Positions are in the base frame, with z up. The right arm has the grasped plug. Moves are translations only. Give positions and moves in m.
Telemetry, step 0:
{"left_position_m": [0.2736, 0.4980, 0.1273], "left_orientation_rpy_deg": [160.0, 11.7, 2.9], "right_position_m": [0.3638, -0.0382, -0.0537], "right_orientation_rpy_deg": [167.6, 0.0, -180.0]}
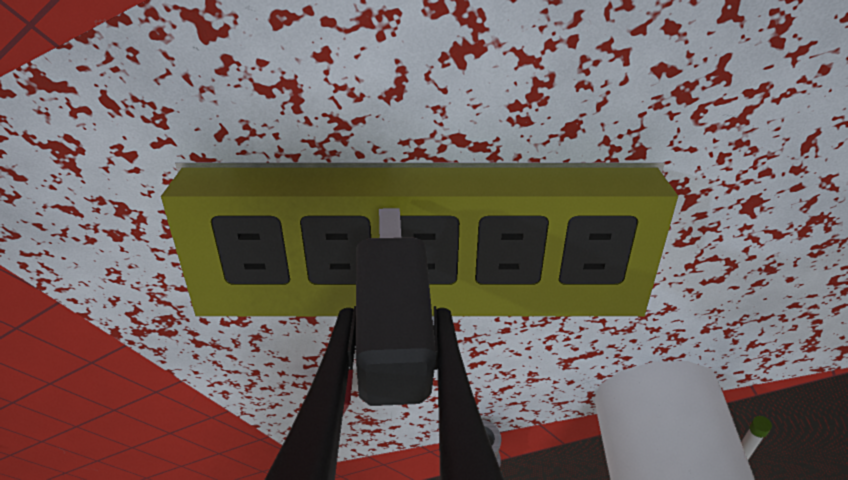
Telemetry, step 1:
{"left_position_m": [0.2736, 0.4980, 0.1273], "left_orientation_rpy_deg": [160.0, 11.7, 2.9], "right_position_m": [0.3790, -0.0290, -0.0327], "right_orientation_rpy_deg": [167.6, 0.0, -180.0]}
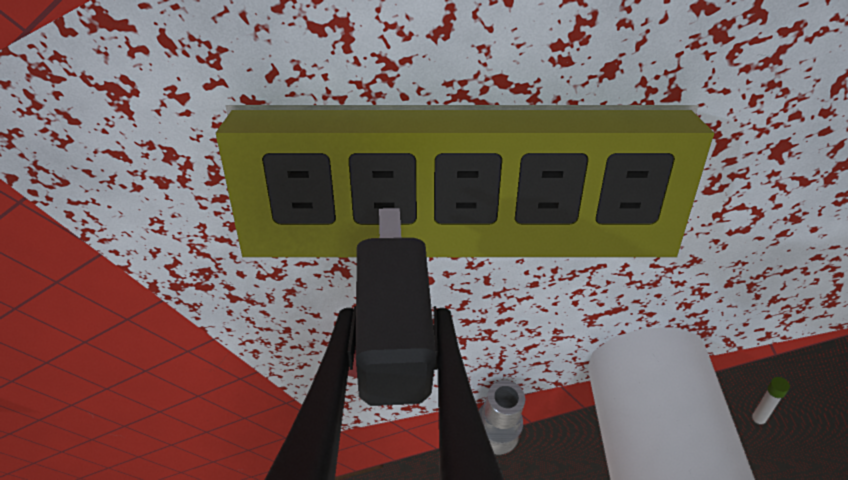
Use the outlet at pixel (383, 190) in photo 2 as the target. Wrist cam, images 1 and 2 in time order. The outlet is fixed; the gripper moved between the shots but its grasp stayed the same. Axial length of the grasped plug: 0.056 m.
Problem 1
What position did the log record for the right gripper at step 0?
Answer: [0.3638, -0.0382, -0.0537]
